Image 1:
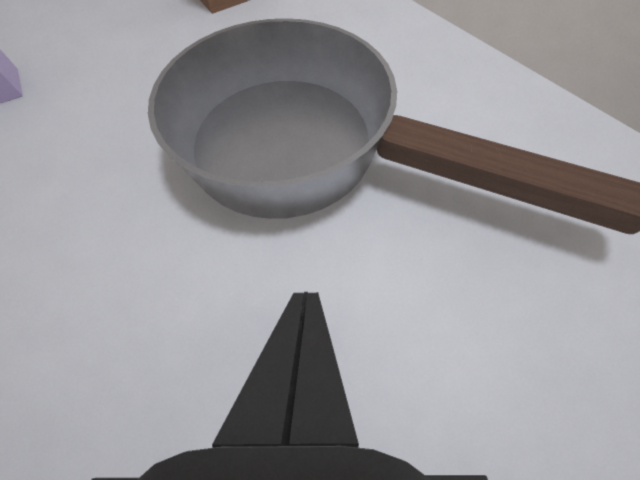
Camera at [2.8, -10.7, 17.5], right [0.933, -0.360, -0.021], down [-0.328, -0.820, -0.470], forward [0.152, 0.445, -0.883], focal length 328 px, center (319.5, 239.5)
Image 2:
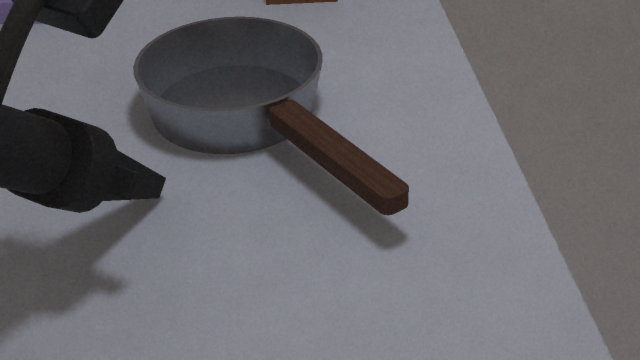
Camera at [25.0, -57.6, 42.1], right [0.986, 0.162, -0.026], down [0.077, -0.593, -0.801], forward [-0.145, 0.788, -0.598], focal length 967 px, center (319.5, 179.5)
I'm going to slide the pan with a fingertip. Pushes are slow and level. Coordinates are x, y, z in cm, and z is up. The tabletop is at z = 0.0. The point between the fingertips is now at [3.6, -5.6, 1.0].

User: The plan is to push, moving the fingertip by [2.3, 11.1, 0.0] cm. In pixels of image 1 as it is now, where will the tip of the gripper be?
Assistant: [282, 143]

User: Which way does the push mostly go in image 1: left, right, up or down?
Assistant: up

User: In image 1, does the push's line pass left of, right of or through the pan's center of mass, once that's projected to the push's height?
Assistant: Left of it

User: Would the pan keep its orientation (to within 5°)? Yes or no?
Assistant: No
